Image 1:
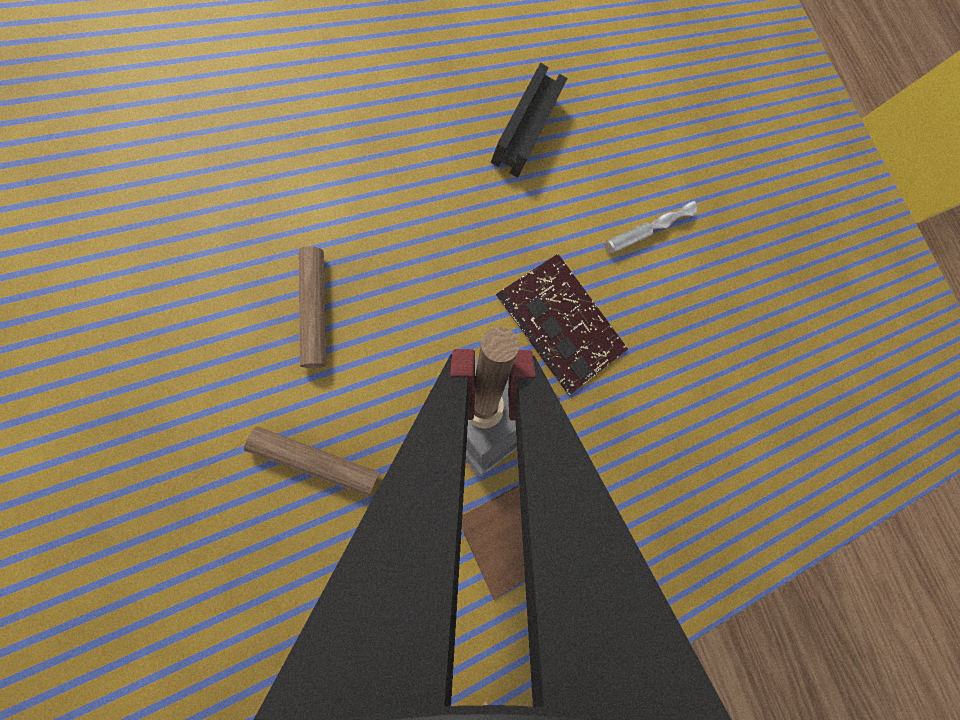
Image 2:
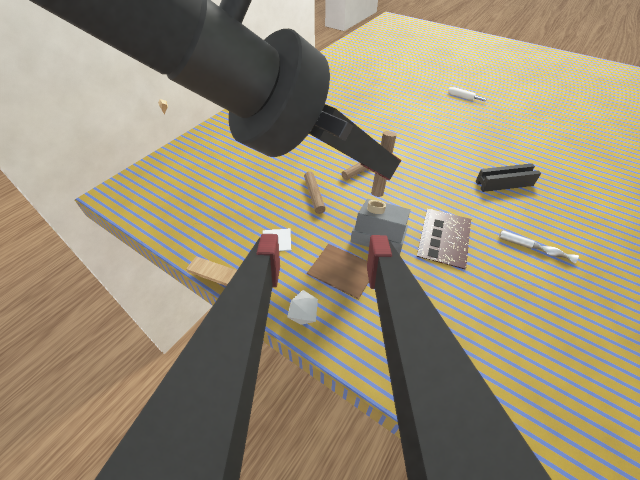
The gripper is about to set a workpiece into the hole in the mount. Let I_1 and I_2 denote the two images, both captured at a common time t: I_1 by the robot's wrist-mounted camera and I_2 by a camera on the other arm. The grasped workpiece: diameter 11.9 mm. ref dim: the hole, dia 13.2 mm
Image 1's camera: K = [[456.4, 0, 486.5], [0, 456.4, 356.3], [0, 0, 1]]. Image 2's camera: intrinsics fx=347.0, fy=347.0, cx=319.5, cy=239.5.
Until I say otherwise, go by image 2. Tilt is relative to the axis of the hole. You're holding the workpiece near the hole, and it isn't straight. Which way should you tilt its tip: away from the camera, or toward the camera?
toward
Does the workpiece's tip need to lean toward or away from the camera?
It needs to lean toward the camera.
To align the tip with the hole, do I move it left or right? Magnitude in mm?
right, 2.1 mm
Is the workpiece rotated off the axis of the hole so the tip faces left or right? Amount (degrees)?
right, 0.7°
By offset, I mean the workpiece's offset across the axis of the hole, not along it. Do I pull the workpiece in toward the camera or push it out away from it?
Push it out away from the camera, 2.6 mm.
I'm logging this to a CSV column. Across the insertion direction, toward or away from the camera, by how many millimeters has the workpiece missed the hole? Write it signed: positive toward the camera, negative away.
2.6
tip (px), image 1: [484, 401]
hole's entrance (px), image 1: [484, 404]
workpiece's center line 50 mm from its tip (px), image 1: [497, 355]
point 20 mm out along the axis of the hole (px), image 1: [484, 385]
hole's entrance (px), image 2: [377, 203]
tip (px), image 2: [377, 193]
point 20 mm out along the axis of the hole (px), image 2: [381, 184]
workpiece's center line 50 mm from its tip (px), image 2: [387, 143]
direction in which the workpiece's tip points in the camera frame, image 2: [-0.08, 0.79, 0.61]
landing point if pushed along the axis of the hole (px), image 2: [374, 204]
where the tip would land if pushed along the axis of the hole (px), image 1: [484, 411]
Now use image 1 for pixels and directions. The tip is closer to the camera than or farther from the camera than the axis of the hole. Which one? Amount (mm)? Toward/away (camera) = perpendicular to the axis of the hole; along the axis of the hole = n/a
closer, 3.4 mm
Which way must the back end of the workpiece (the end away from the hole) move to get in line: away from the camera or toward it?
Away from the camera
